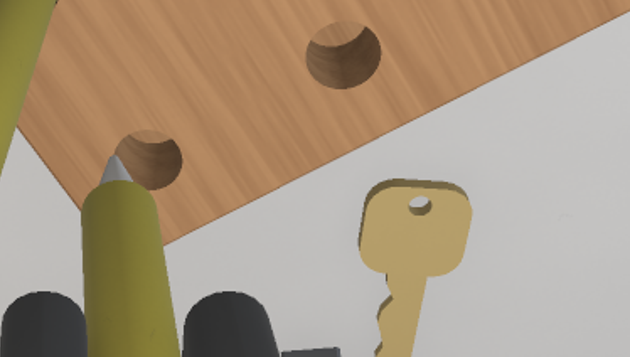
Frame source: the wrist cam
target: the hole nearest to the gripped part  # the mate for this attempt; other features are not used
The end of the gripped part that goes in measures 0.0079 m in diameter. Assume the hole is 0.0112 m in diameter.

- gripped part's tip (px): [113, 159]
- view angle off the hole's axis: 28.4 degrees
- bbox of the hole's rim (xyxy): [113, 130, 182, 190]
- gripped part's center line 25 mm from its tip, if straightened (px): [100, 248]
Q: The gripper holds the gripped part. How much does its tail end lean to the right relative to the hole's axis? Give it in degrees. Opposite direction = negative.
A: 6.1
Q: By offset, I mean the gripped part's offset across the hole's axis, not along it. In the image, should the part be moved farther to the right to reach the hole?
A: Yes
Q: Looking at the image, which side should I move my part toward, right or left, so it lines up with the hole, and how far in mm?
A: Right, 5.3 mm
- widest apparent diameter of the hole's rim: 69 px
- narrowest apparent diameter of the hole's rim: 60 px
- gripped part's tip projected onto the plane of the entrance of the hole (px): [118, 127]
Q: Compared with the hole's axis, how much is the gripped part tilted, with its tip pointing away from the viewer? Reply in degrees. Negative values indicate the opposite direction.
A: 4.0
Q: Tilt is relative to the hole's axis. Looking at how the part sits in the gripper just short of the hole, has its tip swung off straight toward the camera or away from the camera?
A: Its tip has swung 4.0° away from the camera.
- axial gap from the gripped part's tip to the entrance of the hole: 10.8 mm
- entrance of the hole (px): [147, 160]
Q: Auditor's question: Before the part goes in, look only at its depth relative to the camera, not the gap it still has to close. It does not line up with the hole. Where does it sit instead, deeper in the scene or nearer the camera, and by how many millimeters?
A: Nearer the camera, 5.3 mm
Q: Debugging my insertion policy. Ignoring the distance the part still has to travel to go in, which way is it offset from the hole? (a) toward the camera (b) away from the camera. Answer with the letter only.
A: a
